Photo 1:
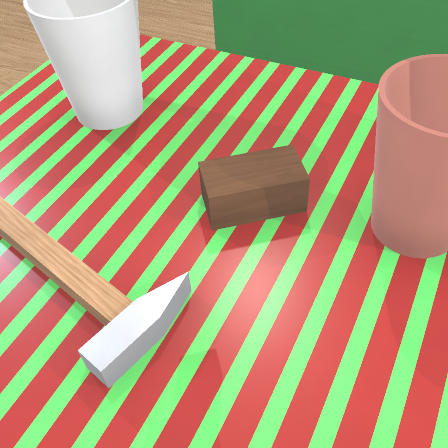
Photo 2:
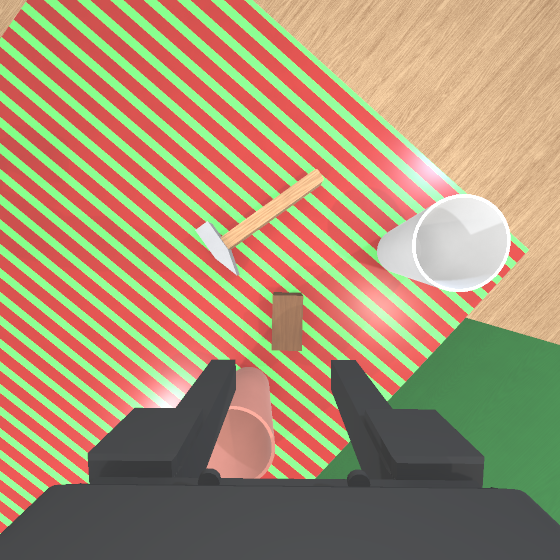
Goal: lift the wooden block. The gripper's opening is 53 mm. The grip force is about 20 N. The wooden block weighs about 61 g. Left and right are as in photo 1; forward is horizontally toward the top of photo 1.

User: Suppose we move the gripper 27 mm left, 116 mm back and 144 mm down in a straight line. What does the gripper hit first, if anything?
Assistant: Nothing
